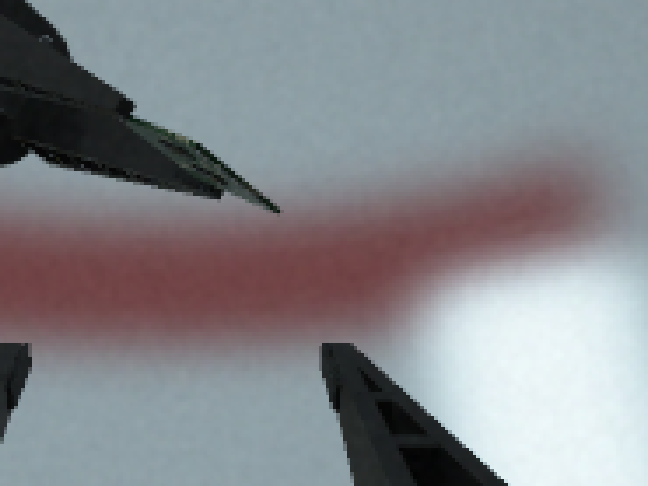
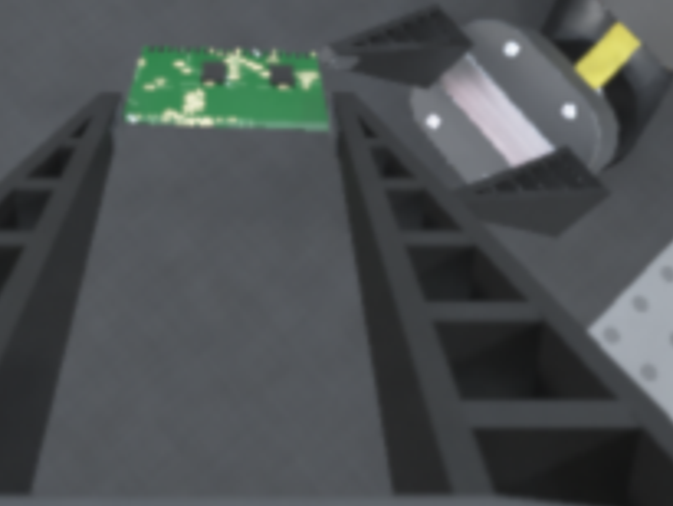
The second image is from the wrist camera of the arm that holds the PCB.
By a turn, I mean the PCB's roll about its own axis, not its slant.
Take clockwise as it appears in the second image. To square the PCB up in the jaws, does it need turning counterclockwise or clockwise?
counterclockwise
